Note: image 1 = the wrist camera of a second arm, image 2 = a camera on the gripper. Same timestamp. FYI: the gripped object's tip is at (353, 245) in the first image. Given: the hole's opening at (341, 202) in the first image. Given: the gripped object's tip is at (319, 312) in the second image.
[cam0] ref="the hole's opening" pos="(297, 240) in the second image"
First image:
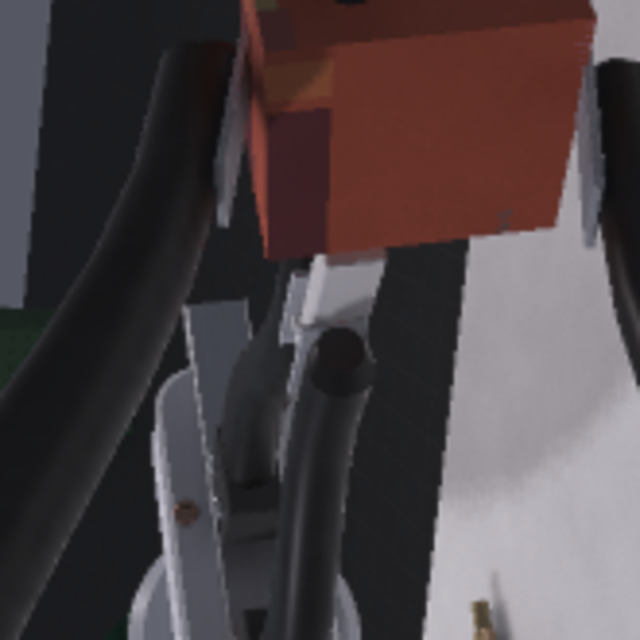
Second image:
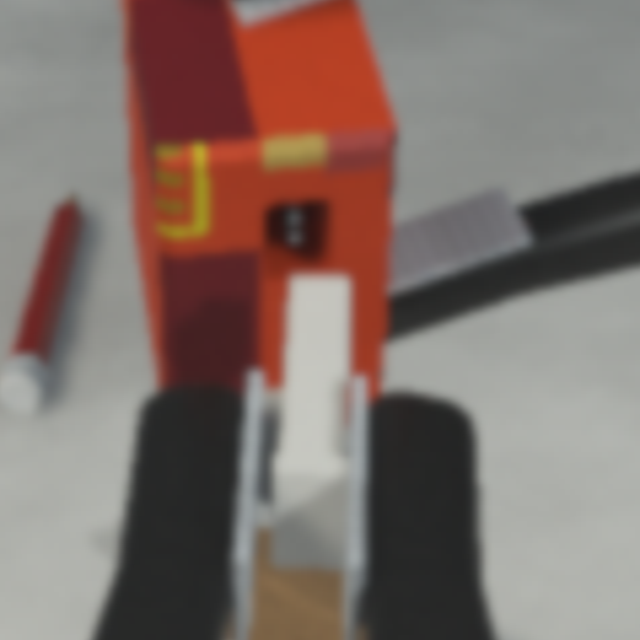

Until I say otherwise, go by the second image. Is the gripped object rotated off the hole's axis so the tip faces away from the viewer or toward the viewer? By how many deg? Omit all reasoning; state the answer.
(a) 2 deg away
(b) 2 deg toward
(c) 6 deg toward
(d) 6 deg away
d
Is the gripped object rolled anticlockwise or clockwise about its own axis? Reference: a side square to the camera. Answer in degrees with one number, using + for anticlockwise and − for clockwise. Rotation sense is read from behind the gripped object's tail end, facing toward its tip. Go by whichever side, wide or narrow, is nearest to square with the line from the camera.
0
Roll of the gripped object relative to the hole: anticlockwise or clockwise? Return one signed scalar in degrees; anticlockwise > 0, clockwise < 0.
-1
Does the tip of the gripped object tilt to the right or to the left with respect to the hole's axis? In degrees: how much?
Right, 10 deg
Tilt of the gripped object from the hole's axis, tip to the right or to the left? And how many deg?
Right, 10 deg
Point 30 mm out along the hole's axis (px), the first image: (335, 359)
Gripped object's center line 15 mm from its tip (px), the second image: (313, 438)
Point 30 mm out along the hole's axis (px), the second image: (363, 512)
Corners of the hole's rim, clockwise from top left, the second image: (264, 203), (331, 197), (329, 275), (263, 281)
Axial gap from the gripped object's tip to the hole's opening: 7 mm
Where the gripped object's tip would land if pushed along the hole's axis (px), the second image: (304, 254)
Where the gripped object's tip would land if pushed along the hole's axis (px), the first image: (355, 205)
